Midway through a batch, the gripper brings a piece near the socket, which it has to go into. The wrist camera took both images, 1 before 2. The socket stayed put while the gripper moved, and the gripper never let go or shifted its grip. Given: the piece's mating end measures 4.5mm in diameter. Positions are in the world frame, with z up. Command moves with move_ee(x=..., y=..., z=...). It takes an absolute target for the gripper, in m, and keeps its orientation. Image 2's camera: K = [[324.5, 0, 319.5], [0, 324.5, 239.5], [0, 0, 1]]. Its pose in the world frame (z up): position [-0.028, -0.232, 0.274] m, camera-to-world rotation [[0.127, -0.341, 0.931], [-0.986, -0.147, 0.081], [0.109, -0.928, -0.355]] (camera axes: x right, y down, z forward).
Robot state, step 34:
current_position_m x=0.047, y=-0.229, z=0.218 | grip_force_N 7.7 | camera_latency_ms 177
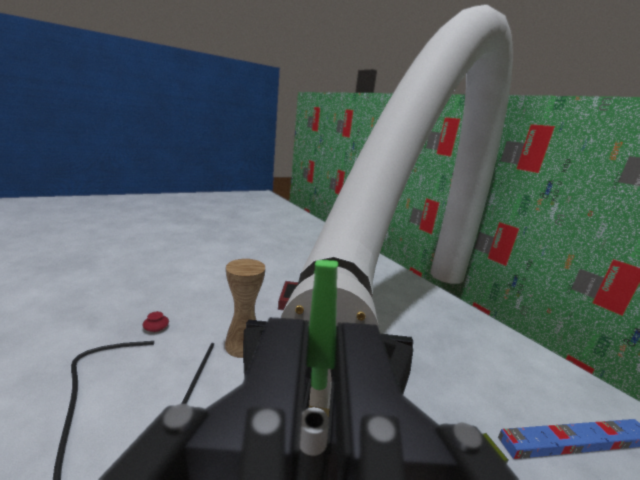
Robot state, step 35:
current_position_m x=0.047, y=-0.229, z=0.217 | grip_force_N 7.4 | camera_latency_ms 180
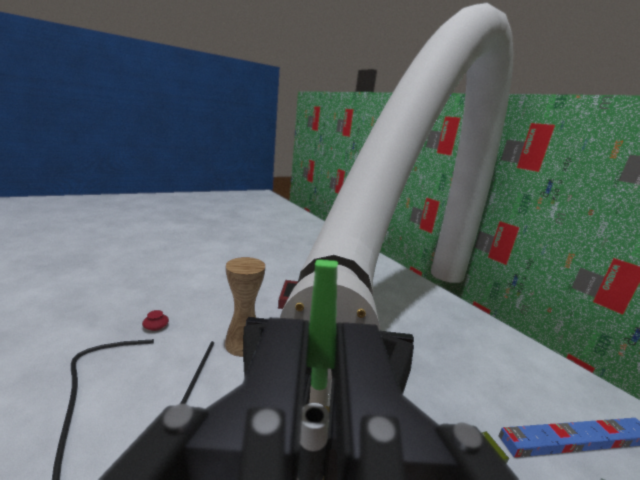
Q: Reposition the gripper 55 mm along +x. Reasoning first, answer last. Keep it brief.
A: Now at x=0.047, y=-0.229, z=0.217
Move by x=0.055, y=0.000, z=0.000
x: 0.047 + 0.055 = 0.102
y: -0.229 + 0.000 = -0.229
z: 0.217 + 0.000 = 0.217
Final answer: move_ee(x=0.102, y=-0.229, z=0.217)
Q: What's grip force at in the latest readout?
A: 7.4 N
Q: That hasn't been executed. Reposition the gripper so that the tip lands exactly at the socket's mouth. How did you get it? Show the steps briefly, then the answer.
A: Now at x=0.047, y=-0.229, z=0.217
Move by x=-0.002, y=0.000, z=-0.009
x: 0.047 - 0.002 = 0.045
y: -0.229 + 0.000 = -0.229
z: 0.217 - 0.009 = 0.208
Final answer: move_ee(x=0.045, y=-0.229, z=0.208)
